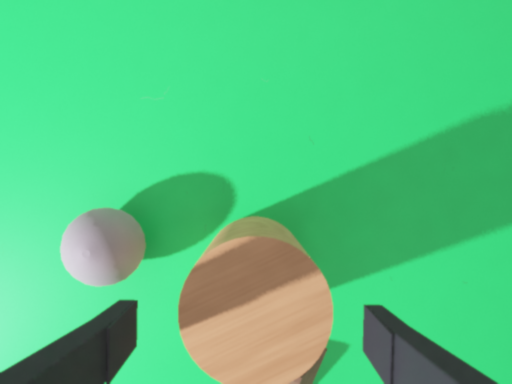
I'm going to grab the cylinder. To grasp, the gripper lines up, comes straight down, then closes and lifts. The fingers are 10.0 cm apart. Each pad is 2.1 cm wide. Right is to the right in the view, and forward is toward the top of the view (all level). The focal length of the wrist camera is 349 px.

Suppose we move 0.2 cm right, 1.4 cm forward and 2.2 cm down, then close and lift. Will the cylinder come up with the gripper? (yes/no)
yes

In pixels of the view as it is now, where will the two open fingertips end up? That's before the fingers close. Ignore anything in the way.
[154, 278] and [352, 282]

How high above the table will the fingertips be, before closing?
7.0 cm

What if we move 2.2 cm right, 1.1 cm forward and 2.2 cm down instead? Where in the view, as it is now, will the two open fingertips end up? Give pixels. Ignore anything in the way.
[195, 283] and [393, 287]

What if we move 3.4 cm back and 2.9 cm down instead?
[156, 364] and [345, 368]

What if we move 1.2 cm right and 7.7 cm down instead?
[193, 277] and [344, 280]

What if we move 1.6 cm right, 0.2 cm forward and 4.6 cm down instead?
[192, 287] and [365, 291]

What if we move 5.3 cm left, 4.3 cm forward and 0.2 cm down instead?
[19, 225] and [244, 230]

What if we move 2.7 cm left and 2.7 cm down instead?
[102, 302] and [294, 306]
